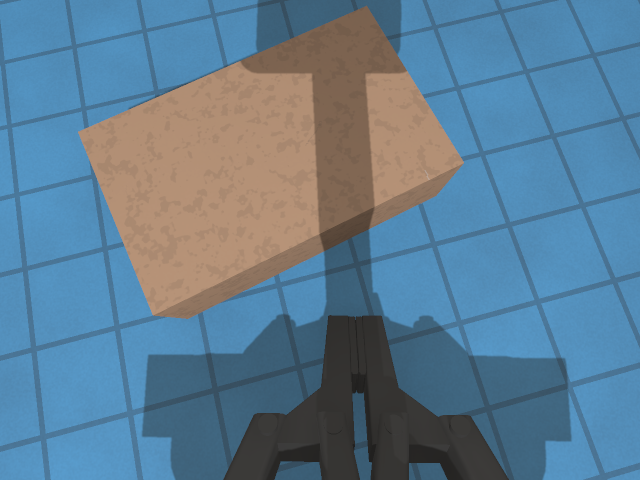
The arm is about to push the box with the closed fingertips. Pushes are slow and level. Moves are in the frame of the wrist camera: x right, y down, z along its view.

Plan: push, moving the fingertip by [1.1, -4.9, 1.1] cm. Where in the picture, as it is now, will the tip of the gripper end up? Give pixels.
[385, 170]

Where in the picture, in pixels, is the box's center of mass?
[274, 166]

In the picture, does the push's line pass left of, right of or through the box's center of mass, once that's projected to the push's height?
Right of it

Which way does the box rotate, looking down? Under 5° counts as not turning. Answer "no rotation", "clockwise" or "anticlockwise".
anticlockwise
